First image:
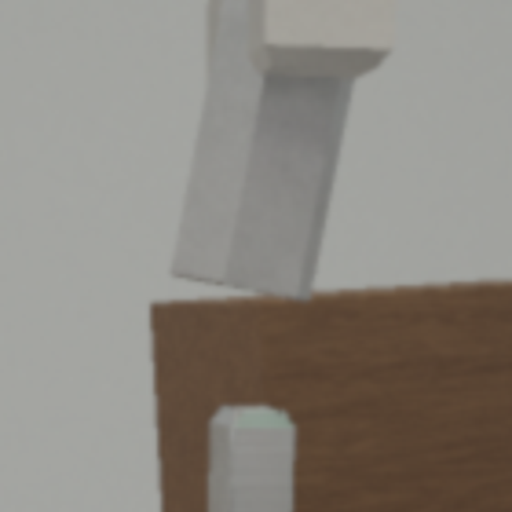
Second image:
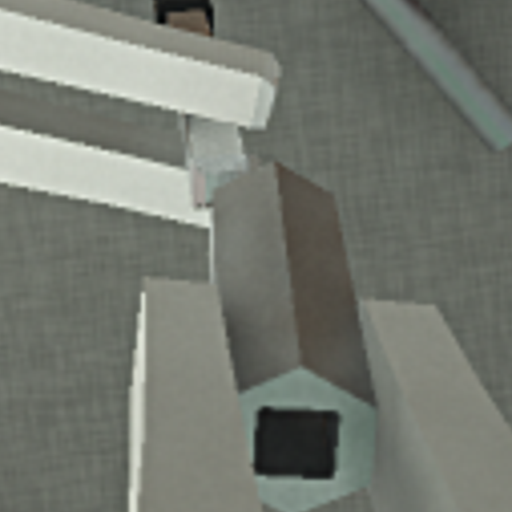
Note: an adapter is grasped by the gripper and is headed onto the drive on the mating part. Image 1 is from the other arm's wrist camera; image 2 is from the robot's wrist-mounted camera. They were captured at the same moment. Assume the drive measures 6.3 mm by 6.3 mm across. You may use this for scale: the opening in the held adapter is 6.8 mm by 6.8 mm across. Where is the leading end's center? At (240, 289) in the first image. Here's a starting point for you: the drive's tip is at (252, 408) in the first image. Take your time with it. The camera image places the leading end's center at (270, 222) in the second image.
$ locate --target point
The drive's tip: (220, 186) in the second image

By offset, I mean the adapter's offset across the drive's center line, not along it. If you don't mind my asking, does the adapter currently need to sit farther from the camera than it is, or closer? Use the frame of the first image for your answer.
closer
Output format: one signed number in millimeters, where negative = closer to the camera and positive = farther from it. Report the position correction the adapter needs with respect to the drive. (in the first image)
-4.1
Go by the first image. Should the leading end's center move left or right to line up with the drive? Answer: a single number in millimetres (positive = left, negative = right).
-1.6
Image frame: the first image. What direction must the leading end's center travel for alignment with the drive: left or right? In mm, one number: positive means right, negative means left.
1.6
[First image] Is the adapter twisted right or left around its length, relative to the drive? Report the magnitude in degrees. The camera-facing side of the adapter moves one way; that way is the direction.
left, 4 degrees
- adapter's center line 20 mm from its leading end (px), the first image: (280, 88)
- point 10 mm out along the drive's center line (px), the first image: (256, 304)
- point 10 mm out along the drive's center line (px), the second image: (227, 218)
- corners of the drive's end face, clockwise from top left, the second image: (196, 165), (242, 163), (244, 207), (198, 209)
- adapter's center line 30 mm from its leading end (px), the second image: (291, 401)
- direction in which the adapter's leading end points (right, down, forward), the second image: [0.07, -0.34, 0.94]
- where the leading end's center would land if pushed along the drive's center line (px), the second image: (259, 185)
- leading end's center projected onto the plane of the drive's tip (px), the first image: (236, 404)
